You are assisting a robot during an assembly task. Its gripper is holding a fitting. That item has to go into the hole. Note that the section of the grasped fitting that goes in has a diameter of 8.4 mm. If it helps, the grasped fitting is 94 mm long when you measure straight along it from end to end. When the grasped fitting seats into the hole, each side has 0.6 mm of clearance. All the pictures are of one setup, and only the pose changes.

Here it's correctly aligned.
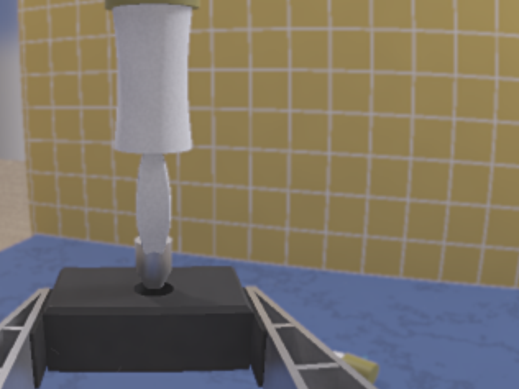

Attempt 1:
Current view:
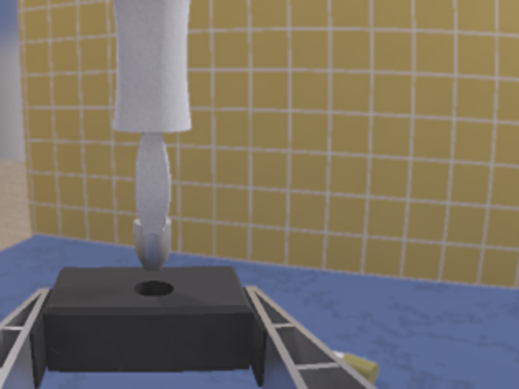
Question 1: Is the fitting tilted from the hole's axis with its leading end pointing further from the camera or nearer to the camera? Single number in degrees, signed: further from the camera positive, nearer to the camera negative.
0
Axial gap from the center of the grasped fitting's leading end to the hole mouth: 5.0 mm

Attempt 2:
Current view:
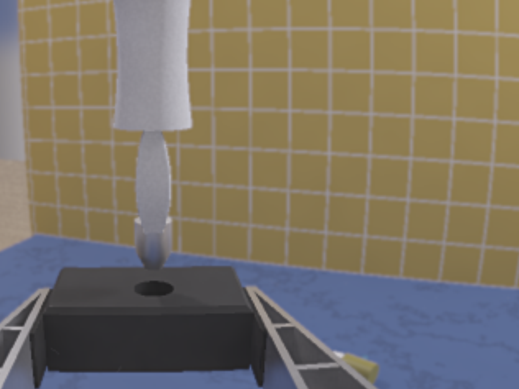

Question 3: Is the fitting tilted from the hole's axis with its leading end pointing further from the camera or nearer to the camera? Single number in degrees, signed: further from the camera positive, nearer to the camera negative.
0
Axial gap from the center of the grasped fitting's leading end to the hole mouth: 5.4 mm

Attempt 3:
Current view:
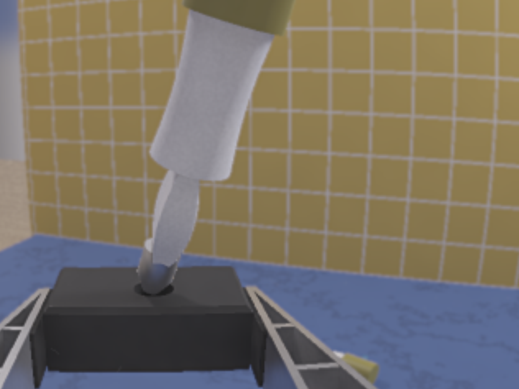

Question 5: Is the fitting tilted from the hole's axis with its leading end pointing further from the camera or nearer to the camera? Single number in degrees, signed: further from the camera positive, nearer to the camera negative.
12
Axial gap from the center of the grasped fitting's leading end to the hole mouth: 0.8 mm

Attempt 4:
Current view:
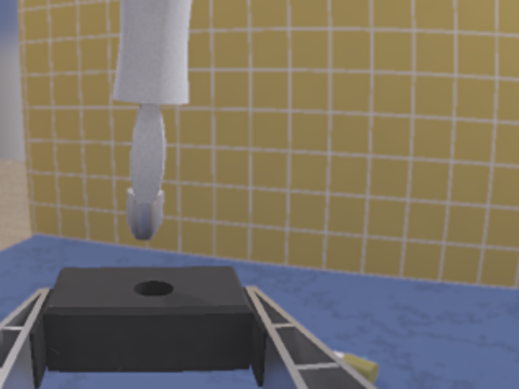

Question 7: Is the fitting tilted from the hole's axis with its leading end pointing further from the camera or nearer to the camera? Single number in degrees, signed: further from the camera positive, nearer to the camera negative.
2
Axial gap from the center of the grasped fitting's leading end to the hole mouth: 11.0 mm

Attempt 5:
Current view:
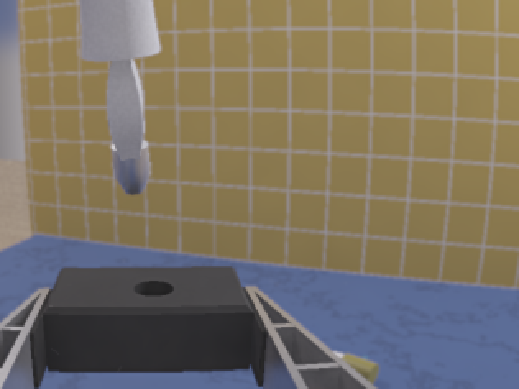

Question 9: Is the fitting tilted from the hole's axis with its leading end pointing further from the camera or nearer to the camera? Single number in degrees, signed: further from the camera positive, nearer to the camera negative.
11
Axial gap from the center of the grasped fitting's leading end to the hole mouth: 22.1 mm

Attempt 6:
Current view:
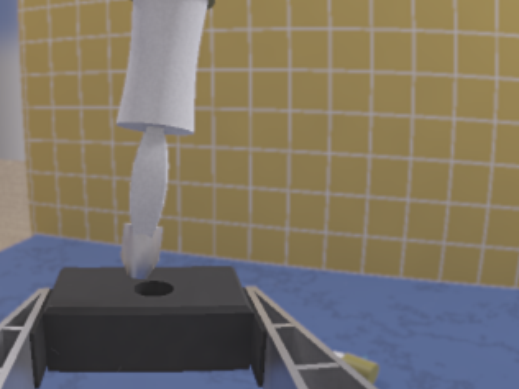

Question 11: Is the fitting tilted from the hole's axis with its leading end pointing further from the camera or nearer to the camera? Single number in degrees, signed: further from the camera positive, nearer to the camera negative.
-14
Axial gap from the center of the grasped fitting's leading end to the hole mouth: 6.0 mm

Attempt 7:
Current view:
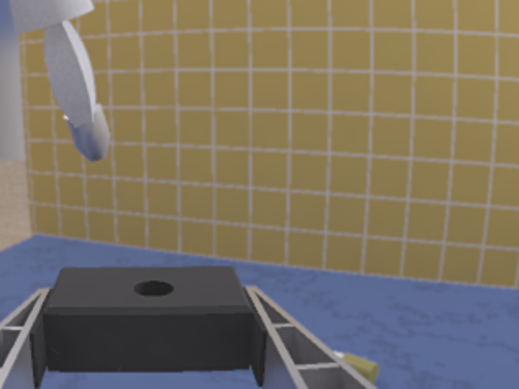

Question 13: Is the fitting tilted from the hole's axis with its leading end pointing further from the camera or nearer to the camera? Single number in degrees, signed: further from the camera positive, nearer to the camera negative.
13
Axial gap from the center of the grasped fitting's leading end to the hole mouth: 30.6 mm
